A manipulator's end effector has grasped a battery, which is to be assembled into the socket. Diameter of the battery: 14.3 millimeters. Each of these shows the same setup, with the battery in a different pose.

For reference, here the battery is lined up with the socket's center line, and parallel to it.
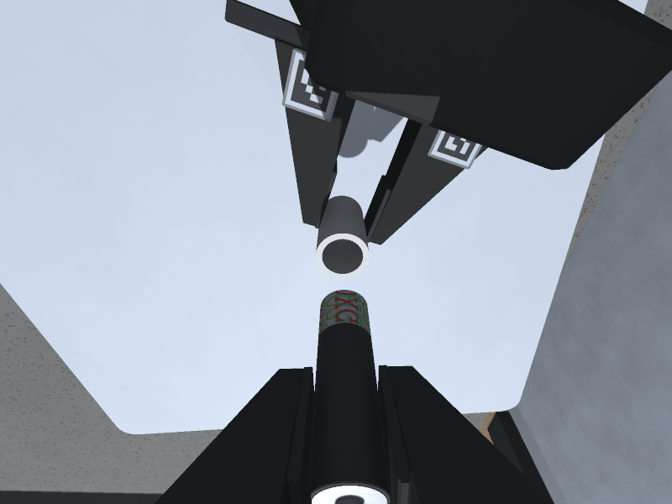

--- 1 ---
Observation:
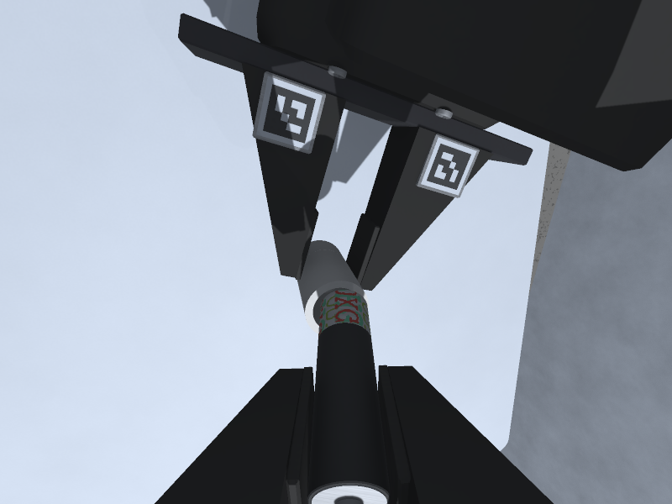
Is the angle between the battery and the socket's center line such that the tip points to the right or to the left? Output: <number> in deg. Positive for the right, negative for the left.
14.7
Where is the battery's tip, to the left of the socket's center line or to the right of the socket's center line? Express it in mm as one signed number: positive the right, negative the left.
2.1
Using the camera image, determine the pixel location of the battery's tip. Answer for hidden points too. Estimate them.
[343, 307]
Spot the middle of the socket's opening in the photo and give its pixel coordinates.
[337, 310]
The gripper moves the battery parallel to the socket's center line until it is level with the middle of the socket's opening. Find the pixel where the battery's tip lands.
[341, 302]

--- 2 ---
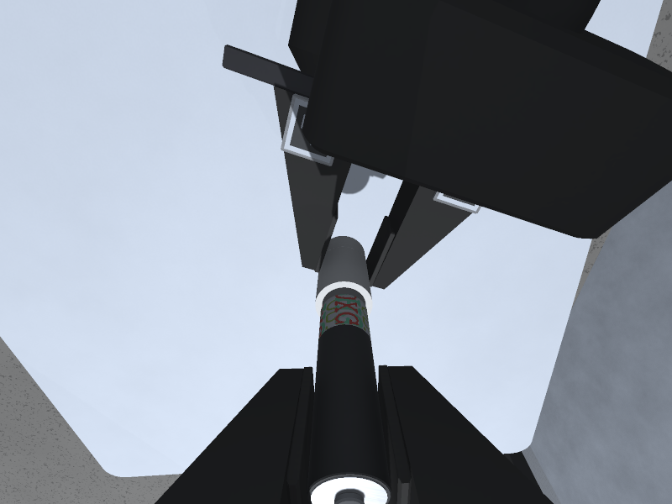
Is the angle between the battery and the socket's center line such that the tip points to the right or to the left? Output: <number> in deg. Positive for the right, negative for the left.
-0.1
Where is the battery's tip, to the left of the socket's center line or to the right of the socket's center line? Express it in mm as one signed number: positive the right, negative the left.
-0.1
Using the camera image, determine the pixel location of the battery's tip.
[343, 312]
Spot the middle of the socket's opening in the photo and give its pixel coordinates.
[343, 305]
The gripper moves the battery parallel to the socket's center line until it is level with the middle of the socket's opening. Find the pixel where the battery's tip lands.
[343, 287]

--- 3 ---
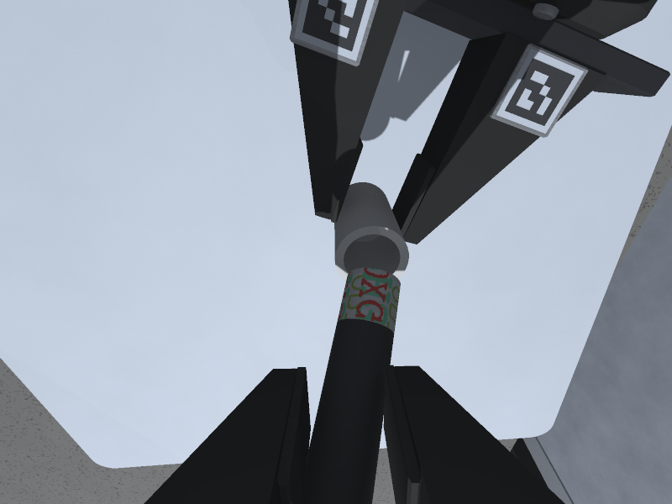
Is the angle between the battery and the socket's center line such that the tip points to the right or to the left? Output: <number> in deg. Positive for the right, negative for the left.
19.0
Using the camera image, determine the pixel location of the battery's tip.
[373, 279]
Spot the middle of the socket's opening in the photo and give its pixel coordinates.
[371, 259]
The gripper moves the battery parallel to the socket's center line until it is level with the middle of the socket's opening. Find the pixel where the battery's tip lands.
[371, 269]

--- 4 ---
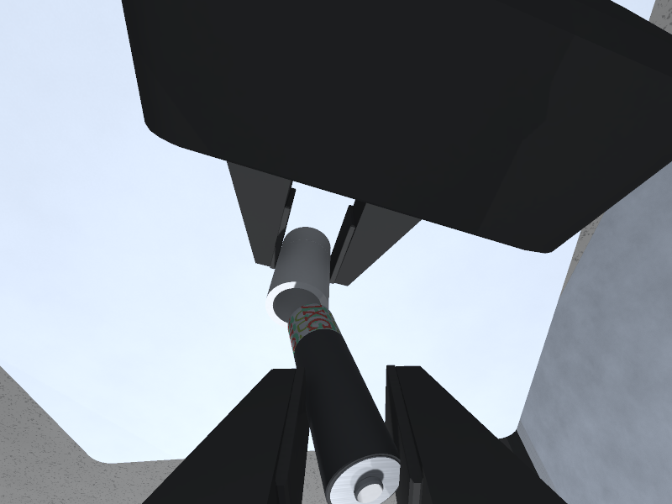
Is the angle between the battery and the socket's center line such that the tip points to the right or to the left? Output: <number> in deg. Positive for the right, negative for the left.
-13.6
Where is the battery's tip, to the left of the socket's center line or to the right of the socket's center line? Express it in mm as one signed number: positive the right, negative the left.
4.9
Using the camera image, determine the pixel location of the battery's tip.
[310, 323]
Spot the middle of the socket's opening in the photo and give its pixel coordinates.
[297, 307]
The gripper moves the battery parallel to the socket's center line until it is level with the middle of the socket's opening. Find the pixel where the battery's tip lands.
[311, 310]

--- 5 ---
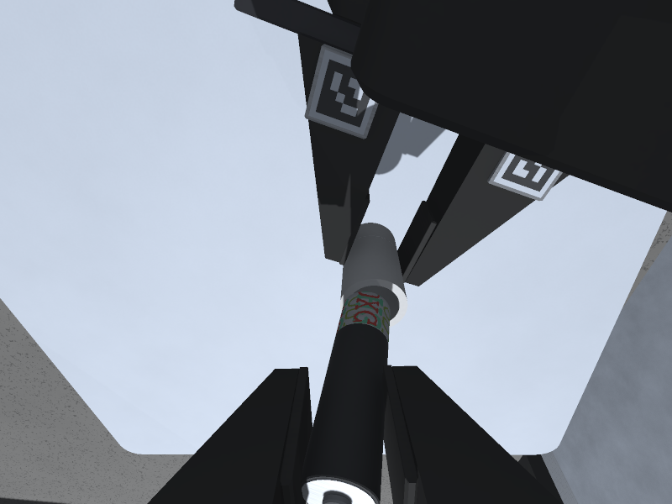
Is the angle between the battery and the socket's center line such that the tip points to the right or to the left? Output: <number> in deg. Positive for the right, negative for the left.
6.8
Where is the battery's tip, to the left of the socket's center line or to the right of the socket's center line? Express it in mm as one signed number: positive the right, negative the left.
-2.2
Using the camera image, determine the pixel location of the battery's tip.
[366, 309]
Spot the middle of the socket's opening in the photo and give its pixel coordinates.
[373, 306]
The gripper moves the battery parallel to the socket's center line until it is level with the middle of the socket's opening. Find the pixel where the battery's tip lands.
[366, 307]

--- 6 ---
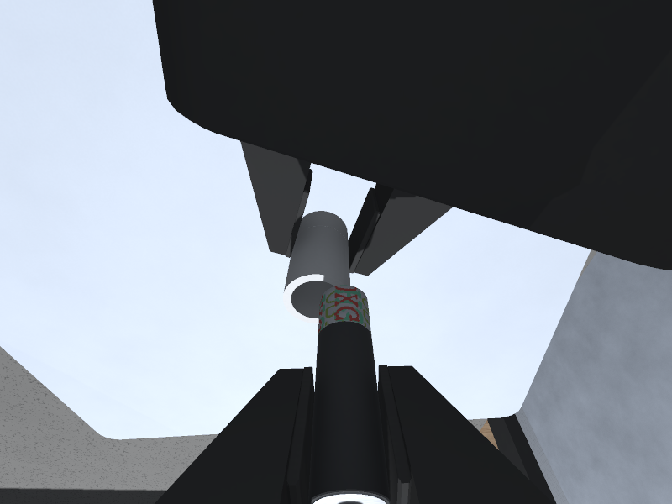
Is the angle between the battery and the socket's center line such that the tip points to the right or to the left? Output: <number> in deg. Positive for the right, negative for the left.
0.0
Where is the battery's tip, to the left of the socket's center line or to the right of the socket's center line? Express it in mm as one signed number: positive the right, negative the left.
8.0
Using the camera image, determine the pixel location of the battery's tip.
[343, 302]
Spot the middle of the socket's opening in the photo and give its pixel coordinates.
[317, 300]
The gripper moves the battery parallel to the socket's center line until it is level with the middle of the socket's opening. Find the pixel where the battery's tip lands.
[343, 301]

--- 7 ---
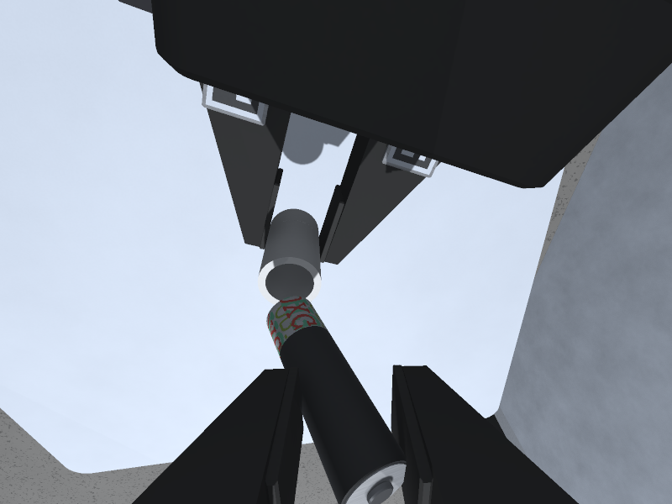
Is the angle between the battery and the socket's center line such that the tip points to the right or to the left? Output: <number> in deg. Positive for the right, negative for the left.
-20.4
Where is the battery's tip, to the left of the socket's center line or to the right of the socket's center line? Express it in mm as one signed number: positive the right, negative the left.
0.8
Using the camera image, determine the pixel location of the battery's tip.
[290, 315]
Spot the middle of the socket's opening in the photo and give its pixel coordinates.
[289, 283]
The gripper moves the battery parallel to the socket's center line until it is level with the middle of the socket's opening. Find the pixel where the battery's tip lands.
[291, 290]
